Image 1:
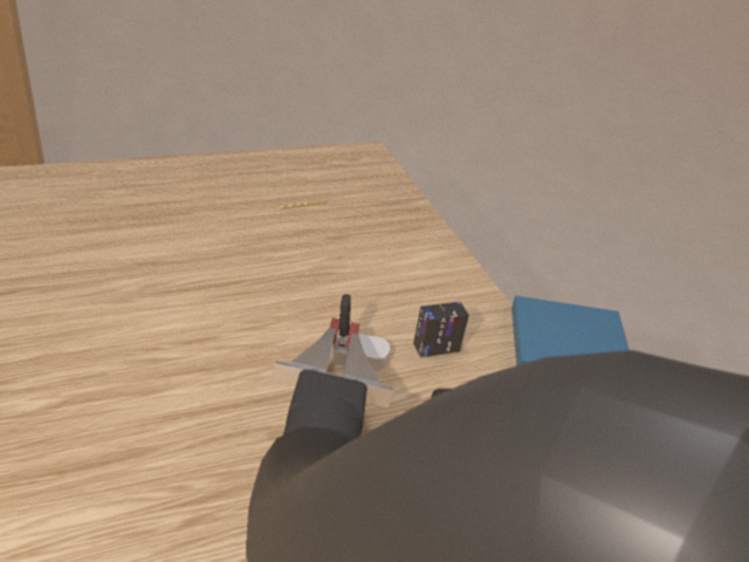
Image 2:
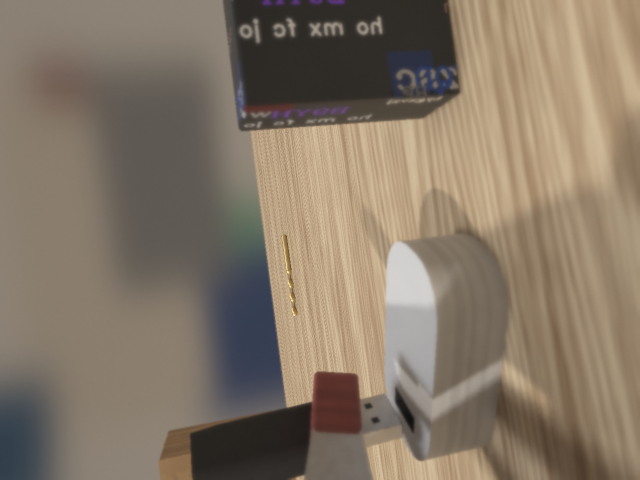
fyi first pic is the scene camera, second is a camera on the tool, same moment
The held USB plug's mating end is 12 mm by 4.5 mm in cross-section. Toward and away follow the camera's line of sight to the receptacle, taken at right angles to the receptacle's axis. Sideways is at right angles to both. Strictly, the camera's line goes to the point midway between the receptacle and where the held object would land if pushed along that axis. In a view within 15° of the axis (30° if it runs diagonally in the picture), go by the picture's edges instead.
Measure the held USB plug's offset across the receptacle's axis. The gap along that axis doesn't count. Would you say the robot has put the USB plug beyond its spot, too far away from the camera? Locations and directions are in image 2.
No
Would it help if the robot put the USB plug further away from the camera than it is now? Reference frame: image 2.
Yes
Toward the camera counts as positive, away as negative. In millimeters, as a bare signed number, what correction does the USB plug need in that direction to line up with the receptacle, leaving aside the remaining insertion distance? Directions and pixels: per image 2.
-2.2
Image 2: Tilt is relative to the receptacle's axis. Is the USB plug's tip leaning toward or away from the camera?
It's leaning toward the camera.
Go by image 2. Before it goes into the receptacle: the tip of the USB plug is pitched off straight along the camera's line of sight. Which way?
Toward the lens
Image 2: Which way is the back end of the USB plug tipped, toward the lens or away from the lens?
Away from the lens
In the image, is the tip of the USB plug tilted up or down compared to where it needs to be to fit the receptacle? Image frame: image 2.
up
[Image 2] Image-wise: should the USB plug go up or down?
Up
